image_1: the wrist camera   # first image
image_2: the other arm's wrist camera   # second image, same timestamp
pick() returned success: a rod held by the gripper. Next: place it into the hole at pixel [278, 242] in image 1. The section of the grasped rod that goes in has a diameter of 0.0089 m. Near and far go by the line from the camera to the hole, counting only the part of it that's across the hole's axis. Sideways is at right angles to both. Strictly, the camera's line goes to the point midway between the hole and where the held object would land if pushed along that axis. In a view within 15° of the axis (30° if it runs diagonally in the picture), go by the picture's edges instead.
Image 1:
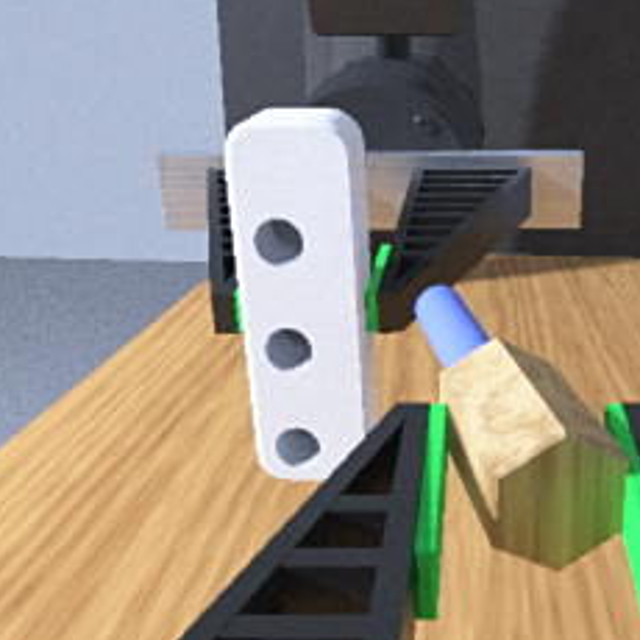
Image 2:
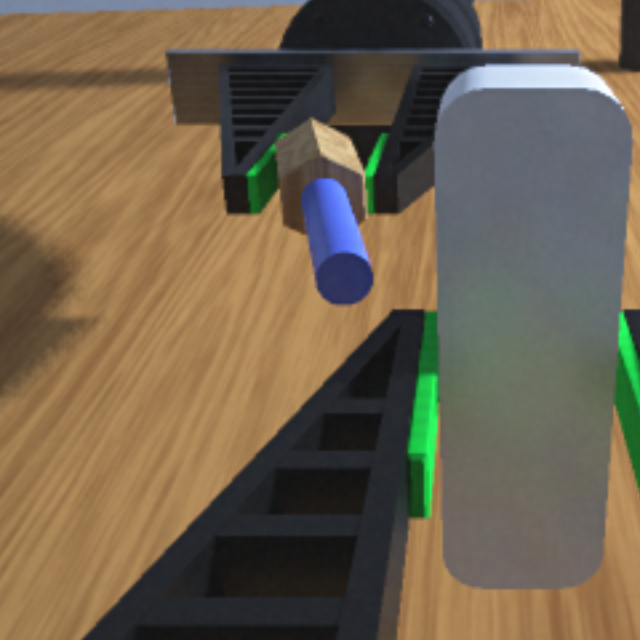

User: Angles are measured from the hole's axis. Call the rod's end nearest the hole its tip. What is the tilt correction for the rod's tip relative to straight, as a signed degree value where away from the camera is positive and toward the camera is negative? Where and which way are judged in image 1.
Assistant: -6°
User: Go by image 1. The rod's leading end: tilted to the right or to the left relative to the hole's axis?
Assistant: Left
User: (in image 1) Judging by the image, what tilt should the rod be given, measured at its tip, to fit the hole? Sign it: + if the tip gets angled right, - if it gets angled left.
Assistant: 12°
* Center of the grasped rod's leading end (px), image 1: (439, 308)
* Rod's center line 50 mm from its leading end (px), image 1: (510, 422)
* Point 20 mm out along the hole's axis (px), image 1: (254, 273)
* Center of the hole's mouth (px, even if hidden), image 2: (546, 223)
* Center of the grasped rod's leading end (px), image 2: (344, 279)
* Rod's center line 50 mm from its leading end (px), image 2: (321, 187)
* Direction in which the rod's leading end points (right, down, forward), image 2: [0.24, 0.39, -0.89]
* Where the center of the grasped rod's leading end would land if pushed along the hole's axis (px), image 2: (339, 294)
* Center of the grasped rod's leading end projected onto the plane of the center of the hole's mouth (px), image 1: (440, 298)
